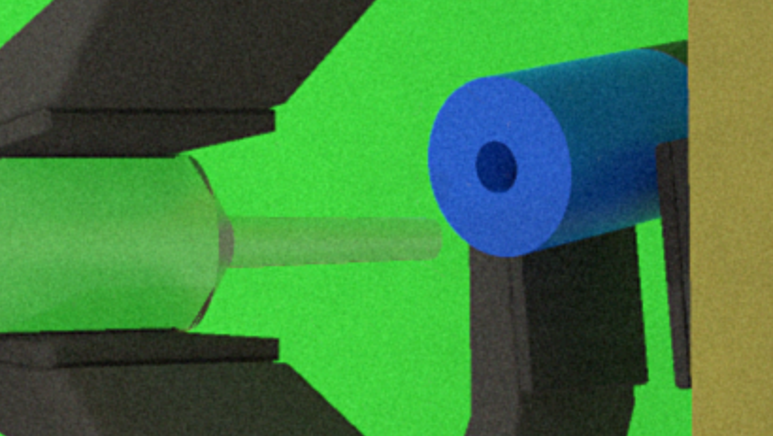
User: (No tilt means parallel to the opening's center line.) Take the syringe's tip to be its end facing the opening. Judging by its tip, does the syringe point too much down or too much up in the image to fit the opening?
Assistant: down
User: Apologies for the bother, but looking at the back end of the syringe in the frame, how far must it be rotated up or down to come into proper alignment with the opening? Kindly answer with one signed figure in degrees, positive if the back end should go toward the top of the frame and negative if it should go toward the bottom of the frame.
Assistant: -11°
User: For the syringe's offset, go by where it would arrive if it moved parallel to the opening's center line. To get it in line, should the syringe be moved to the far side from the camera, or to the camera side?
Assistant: To the far side from the camera, 5 mm.
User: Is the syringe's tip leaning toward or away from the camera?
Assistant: It's leaning toward the camera.
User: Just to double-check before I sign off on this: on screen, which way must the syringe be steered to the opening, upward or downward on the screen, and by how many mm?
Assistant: Upward, 4 mm
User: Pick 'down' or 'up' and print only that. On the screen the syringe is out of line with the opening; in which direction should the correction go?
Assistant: up
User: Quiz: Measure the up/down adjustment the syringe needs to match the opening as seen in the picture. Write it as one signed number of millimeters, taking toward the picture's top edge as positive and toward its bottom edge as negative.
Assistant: +4 mm
